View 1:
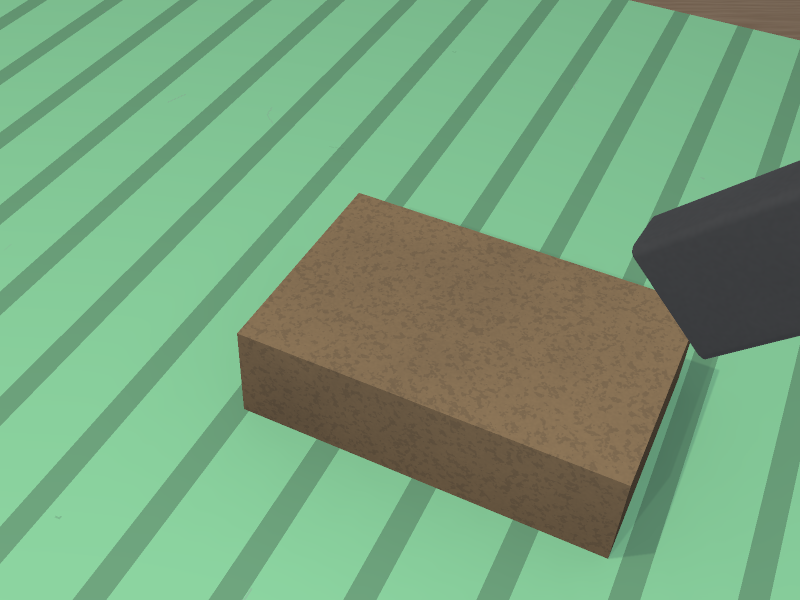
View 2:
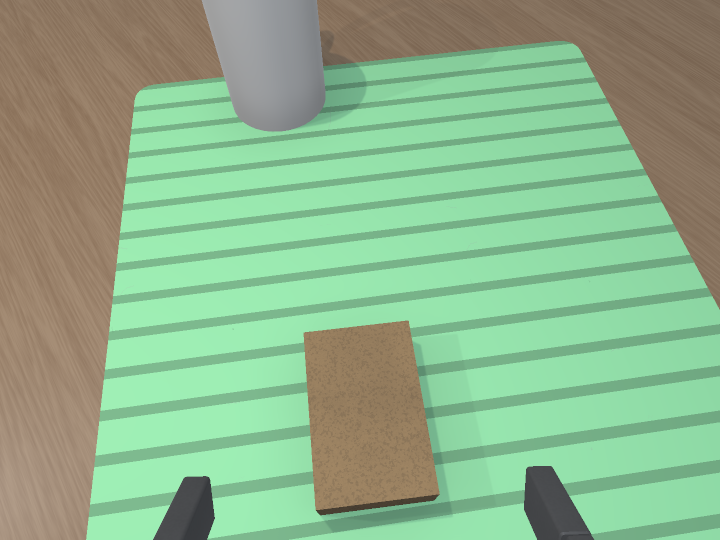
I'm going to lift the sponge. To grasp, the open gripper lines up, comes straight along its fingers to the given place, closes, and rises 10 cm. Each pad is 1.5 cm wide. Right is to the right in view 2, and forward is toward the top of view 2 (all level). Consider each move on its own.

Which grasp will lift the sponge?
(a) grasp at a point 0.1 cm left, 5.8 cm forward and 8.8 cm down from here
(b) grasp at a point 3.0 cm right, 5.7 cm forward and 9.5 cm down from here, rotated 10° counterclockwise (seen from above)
(a)
